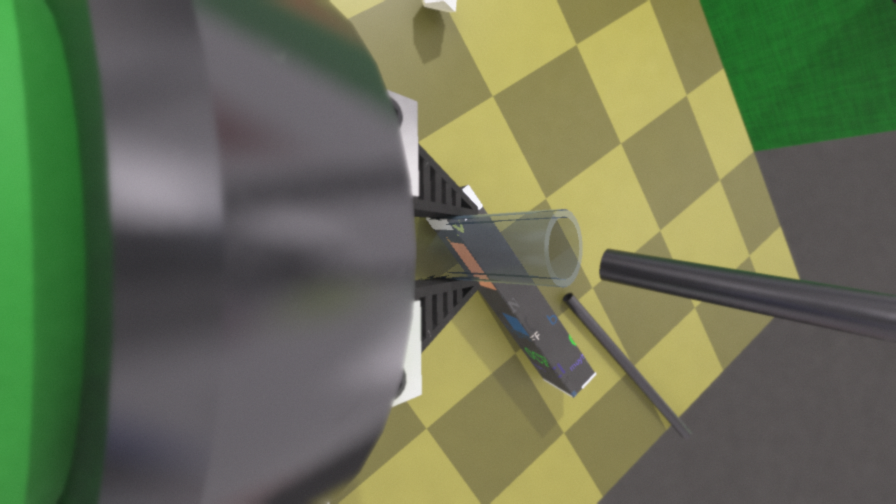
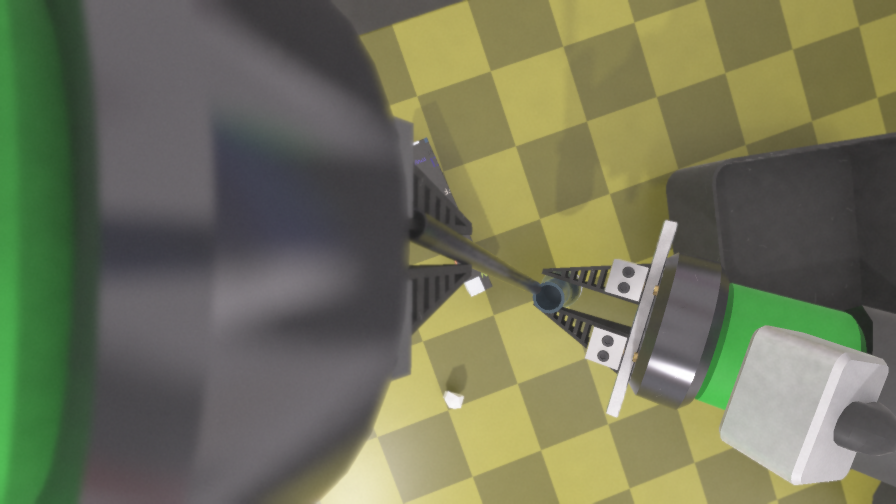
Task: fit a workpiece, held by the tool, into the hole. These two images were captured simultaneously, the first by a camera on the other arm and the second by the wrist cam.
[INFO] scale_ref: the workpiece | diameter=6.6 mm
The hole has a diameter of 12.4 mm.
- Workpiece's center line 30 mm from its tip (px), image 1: x=797, y=300
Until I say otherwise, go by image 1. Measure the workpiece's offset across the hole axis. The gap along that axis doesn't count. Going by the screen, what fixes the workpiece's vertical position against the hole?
Bring it higher
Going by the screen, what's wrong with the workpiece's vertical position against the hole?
It's low
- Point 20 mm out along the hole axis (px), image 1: x=676, y=248
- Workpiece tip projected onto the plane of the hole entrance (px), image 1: x=581, y=263
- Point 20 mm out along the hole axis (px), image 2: x=542, y=302
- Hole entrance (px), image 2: x=548, y=297
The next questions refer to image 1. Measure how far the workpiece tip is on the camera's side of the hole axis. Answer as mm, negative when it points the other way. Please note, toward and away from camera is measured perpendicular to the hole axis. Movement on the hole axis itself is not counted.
-7.2
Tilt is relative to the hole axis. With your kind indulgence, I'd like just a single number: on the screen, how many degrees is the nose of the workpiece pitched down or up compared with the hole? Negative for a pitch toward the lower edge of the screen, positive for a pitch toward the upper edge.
+9°
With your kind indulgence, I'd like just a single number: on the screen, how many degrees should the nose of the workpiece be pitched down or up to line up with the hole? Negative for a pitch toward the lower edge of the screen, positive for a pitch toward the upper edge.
-9°
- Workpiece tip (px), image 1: x=605, y=264
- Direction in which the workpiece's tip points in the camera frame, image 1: [-0.76, -0.17, 0.63]
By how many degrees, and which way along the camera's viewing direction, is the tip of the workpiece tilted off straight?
4° toward the camera
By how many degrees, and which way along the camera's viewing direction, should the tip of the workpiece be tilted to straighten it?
4° away from the camera
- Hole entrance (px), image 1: x=564, y=248
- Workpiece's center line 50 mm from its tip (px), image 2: x=510, y=275
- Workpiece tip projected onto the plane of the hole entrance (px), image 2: x=536, y=286
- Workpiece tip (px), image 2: x=534, y=287
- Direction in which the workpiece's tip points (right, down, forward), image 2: [0.37, 0.17, 0.91]
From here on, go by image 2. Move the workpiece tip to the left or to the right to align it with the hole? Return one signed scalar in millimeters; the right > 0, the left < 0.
5.9
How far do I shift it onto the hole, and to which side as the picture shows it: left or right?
5.9 mm to the right
